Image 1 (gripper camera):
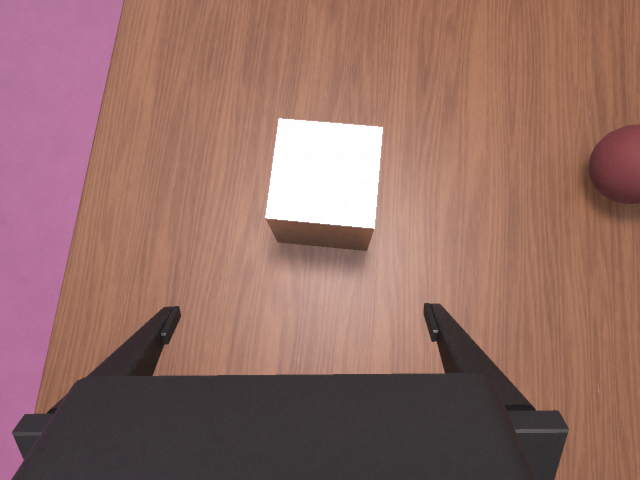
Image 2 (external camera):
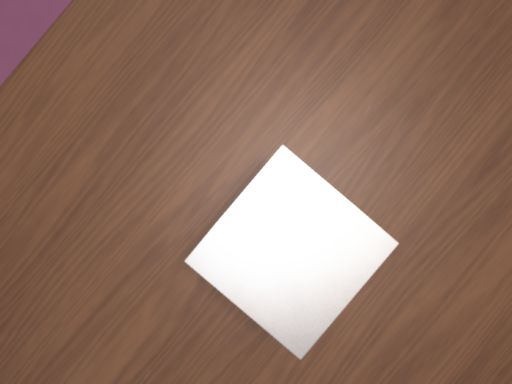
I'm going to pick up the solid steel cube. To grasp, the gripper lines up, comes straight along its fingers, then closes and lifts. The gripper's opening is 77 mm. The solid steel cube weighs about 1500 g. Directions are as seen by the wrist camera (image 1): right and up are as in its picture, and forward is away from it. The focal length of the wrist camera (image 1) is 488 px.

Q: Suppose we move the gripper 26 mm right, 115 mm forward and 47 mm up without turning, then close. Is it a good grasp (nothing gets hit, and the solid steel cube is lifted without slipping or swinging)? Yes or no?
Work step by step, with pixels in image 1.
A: Open fingertips: (287, 195) and (426, 193)
Their height above the table: 48 mm
Way in: a finger hits the solid steel cube at (284, 207).
Answer: No

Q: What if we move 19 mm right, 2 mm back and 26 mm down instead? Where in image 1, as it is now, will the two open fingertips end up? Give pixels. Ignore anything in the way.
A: (237, 393) and (484, 391)

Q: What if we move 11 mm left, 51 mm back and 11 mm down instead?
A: (60, 396) and (421, 394)

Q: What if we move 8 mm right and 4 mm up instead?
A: (206, 298) and (449, 295)

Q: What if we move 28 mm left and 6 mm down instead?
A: (93, 328) and (335, 325)

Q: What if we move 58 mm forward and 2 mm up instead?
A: (218, 286) and (395, 283)

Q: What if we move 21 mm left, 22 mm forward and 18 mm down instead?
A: (141, 352) and (353, 350)

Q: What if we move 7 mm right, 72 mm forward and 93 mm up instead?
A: (239, 89) and (405, 85)

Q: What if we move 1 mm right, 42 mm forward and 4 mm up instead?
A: (213, 286) and (404, 283)
